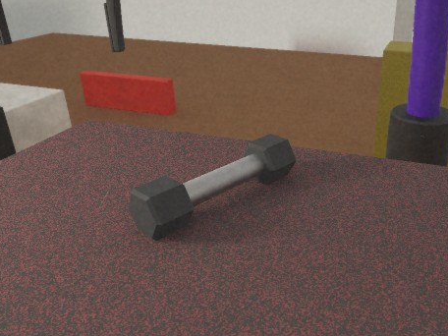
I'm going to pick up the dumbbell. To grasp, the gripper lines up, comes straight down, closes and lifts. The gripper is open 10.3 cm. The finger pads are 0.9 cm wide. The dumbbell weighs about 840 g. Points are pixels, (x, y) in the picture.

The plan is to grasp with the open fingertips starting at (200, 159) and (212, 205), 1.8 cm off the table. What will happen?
It swings in the fingers, since they grip too far from its center of mass.
